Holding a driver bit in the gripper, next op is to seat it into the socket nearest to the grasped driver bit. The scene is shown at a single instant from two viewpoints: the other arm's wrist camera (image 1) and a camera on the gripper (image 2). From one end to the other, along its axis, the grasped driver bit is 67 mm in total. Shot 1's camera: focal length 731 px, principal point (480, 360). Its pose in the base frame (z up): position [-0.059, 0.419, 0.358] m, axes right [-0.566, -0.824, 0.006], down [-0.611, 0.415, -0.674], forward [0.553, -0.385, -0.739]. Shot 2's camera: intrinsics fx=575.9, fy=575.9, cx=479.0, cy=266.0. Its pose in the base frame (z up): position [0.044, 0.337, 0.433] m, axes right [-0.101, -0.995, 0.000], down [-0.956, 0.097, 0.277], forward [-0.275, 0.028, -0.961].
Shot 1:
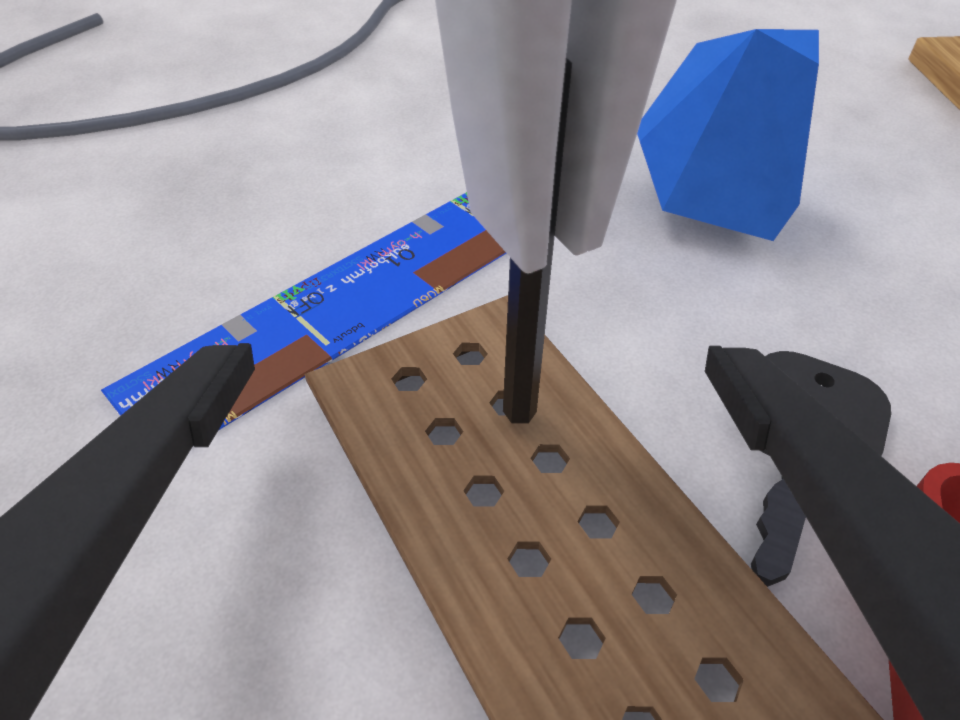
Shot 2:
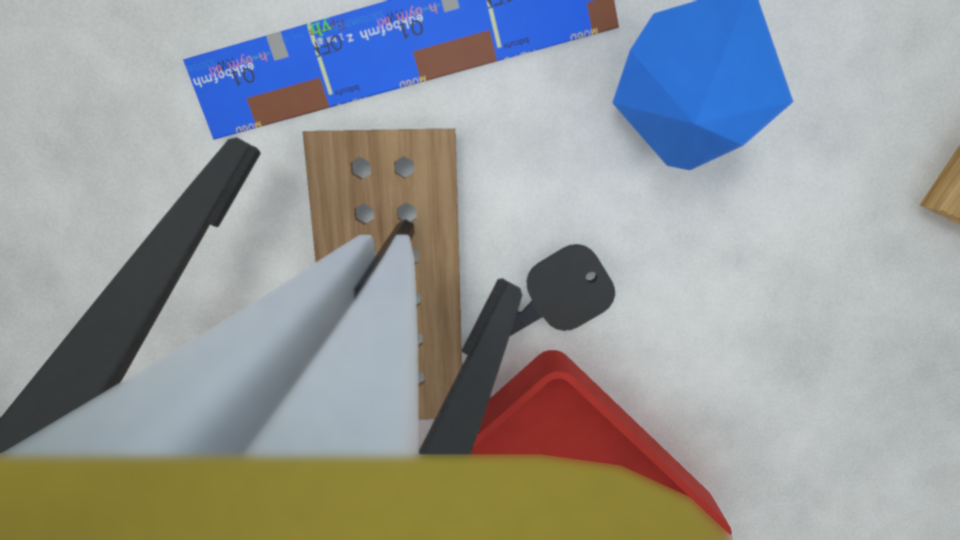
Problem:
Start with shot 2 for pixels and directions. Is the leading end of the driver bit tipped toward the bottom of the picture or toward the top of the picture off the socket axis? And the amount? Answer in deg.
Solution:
0.0°
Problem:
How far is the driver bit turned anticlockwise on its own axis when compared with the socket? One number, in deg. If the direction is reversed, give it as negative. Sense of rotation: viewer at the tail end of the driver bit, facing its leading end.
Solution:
-1.0
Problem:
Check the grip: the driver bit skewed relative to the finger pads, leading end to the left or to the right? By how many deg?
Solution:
0.0°
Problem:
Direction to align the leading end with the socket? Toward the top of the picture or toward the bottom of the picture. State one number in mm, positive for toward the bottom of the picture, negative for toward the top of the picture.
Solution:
-4.5
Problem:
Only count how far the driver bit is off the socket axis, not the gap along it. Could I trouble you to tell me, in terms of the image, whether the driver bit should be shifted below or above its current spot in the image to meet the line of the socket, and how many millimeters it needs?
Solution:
Above, 4.5 mm
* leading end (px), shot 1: (519, 412)
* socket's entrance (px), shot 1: (507, 402)
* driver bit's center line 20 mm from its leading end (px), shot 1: (525, 338)
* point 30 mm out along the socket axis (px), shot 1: (514, 286)
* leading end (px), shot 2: (405, 228)
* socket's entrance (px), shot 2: (406, 213)
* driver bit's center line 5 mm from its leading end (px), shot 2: (404, 231)
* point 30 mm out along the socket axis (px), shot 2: (393, 233)
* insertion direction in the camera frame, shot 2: [0.00, -0.28, 0.96]
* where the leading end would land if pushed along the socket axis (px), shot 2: (406, 227)
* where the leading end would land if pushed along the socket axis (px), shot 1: (519, 419)
